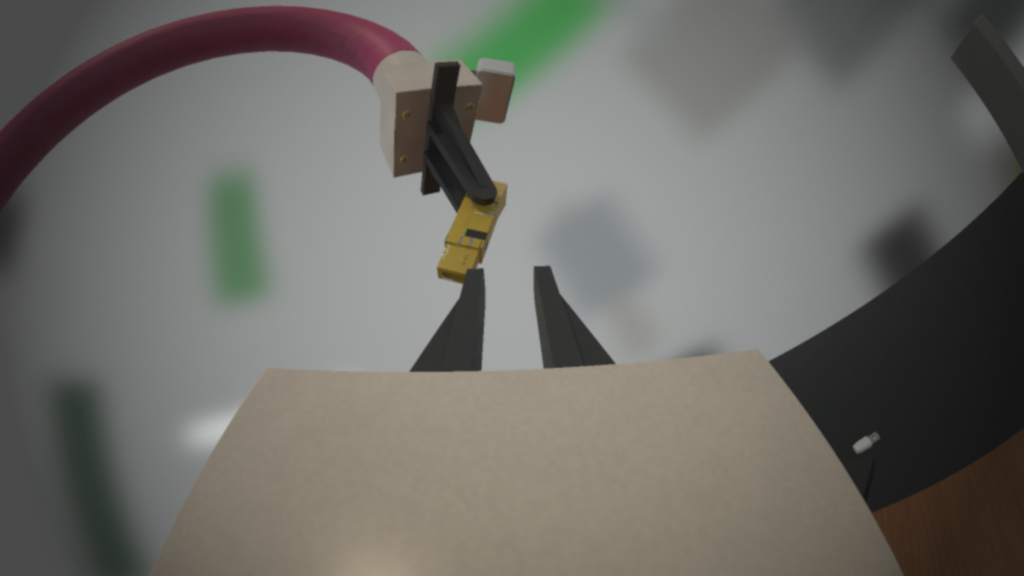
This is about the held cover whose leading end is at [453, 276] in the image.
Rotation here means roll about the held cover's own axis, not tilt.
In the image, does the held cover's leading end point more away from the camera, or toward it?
toward

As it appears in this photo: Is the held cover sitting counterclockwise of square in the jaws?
yes

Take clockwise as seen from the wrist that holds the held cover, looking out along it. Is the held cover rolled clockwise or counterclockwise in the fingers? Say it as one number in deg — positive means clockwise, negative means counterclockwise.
+10
